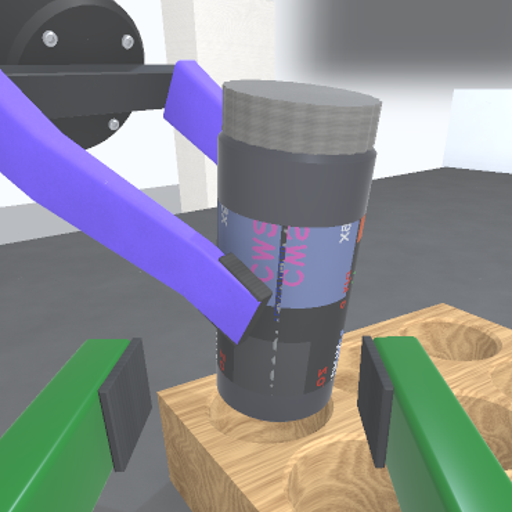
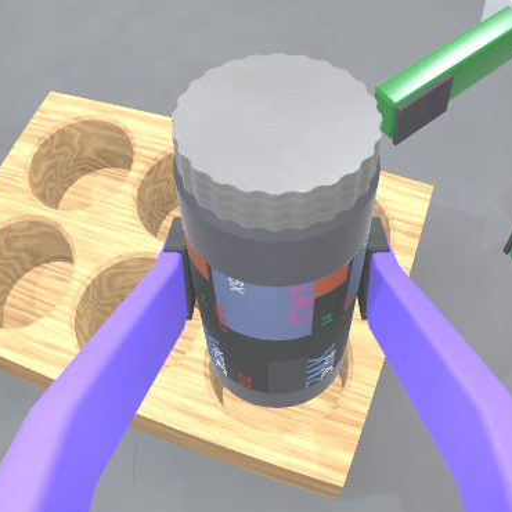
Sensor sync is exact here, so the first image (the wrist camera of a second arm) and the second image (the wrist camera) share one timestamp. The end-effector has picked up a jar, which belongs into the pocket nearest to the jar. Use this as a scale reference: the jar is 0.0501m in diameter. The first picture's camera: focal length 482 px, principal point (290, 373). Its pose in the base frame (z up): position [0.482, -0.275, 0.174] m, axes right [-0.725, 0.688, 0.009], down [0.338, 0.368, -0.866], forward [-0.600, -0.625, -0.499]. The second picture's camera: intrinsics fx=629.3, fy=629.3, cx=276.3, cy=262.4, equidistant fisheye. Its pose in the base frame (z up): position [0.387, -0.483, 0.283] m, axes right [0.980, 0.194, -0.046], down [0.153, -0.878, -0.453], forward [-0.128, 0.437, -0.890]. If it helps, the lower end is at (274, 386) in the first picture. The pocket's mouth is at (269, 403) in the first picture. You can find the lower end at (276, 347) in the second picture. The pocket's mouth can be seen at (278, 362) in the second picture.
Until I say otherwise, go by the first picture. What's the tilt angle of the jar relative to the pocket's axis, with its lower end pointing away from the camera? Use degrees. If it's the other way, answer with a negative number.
7
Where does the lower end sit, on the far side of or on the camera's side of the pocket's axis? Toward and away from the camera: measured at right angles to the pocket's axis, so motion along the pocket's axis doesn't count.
Camera's side
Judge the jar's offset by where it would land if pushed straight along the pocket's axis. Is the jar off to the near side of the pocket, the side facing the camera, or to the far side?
near
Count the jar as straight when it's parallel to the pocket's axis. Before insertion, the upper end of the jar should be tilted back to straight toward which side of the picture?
Left
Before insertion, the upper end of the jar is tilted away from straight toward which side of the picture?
Right
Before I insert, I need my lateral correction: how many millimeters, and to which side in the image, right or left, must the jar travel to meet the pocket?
2.3 mm, left
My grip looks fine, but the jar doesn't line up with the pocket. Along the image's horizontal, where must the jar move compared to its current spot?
To the left of it.
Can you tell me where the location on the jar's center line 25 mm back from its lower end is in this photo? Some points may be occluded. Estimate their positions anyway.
(279, 337)
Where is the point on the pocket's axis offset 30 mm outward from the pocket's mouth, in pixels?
(268, 343)
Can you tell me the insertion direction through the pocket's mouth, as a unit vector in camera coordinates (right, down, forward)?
[-0.01, 0.87, 0.50]
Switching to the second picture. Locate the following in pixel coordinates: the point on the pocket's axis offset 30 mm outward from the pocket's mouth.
(274, 335)
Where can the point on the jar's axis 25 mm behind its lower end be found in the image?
(276, 312)
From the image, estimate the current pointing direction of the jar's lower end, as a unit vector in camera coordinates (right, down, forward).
[0.00, 0.57, 0.82]
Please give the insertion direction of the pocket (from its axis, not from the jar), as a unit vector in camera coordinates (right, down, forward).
[0.05, 0.45, 0.89]
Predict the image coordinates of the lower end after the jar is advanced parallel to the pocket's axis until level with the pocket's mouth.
(277, 355)
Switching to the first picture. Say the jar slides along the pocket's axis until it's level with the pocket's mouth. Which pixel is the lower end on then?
(274, 405)
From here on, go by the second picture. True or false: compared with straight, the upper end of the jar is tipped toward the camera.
False
